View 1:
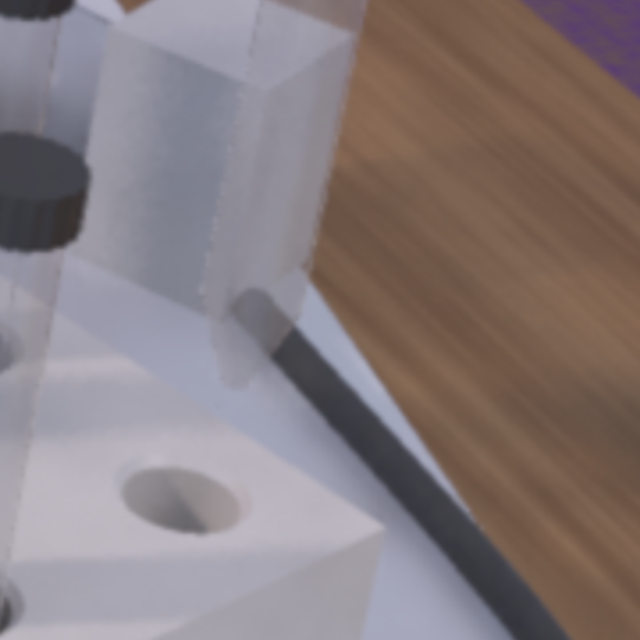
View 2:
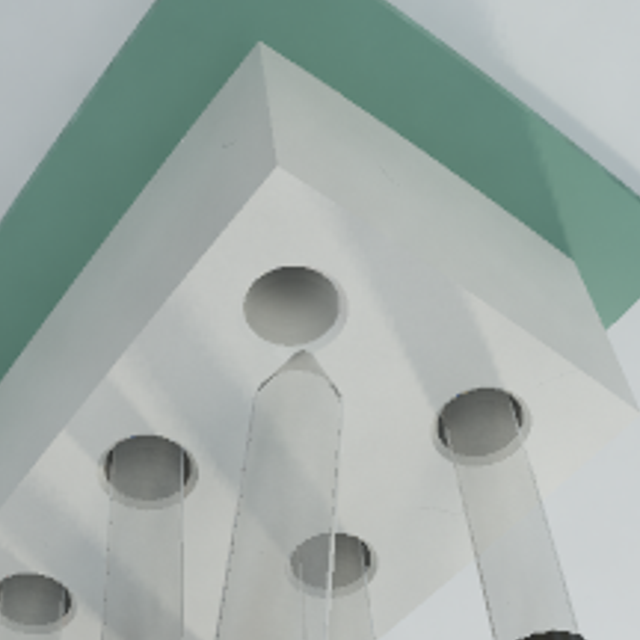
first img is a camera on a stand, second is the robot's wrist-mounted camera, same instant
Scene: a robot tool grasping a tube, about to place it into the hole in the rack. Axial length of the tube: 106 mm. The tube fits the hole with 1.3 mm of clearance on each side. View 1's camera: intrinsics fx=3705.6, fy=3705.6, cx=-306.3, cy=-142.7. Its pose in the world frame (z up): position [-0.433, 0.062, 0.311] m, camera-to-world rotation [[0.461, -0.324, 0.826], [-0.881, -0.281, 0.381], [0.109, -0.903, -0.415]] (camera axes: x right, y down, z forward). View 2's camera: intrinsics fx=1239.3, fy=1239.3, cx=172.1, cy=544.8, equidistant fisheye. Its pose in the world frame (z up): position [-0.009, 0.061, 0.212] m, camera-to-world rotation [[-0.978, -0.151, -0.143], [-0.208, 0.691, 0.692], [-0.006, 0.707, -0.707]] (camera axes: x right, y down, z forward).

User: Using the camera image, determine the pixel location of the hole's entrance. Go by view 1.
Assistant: [182, 493]
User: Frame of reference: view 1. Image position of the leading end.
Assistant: [234, 384]
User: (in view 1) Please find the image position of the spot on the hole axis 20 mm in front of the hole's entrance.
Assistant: [209, 357]
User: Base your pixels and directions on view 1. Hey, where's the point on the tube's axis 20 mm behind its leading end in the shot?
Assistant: [264, 234]
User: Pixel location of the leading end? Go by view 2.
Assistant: [304, 359]
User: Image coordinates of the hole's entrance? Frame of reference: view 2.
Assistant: [292, 311]
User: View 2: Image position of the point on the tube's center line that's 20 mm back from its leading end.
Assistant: [293, 450]
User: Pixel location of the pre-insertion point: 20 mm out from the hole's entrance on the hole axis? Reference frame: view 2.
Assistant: [301, 390]
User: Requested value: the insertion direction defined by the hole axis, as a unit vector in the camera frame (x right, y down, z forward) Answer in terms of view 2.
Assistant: [0.01, -0.71, 0.71]
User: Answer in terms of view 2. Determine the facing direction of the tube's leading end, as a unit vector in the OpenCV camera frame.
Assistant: [0.15, -0.70, 0.70]
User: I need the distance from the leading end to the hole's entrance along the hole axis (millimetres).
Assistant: 17
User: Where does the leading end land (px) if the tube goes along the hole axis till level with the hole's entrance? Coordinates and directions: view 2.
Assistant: [295, 292]
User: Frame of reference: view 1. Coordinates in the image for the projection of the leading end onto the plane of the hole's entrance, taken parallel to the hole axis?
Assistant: [210, 501]
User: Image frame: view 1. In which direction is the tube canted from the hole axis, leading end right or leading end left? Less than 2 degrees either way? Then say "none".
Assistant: none
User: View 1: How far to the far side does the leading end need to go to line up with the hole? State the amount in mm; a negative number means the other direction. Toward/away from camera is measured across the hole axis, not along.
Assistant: 0
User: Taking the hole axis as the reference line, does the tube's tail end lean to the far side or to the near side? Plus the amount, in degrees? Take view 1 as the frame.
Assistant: 8 degrees to the far side
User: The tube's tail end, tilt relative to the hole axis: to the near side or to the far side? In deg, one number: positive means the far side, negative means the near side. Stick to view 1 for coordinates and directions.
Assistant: 8
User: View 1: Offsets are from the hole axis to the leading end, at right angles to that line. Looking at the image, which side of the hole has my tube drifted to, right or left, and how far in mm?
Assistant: Right, 4 mm
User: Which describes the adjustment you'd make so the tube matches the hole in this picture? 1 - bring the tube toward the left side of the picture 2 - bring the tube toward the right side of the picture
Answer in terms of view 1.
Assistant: 1
